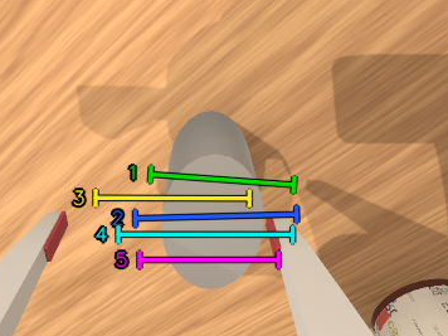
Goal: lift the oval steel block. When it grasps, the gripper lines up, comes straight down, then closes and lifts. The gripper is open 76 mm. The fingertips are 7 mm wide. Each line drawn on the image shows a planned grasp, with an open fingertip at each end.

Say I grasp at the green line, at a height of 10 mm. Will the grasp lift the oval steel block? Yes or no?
Yes
